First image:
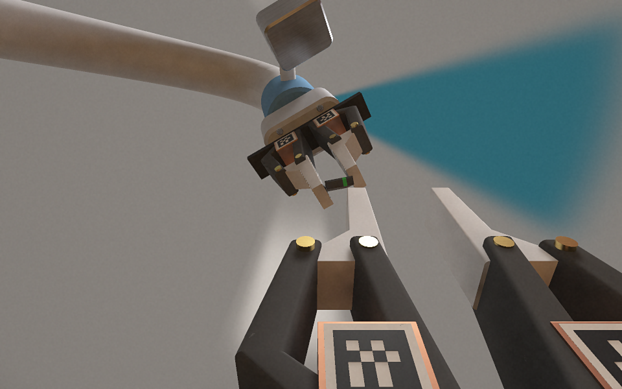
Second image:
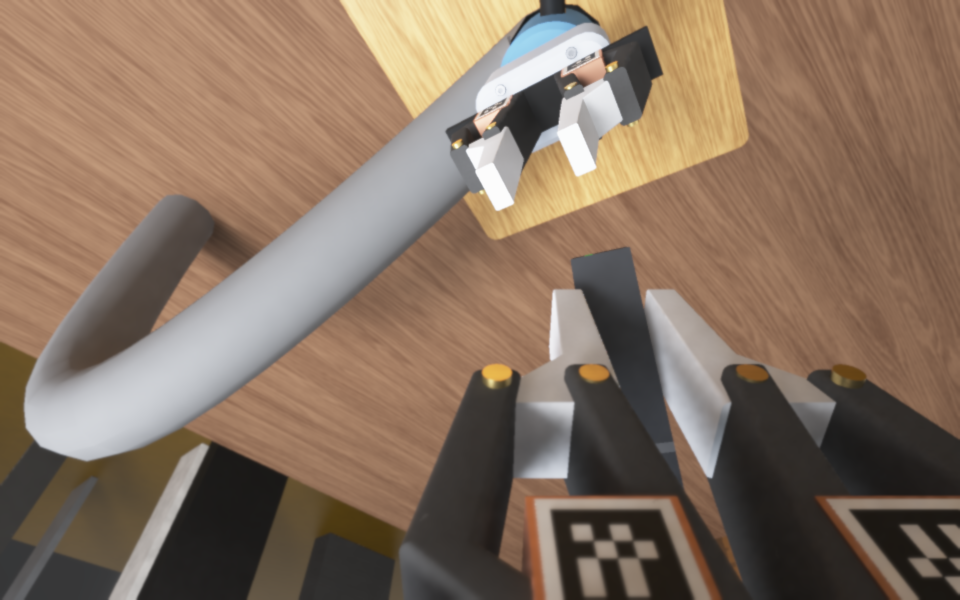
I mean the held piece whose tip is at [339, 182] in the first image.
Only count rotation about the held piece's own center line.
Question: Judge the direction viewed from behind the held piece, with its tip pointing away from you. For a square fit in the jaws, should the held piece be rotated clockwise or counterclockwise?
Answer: Clockwise
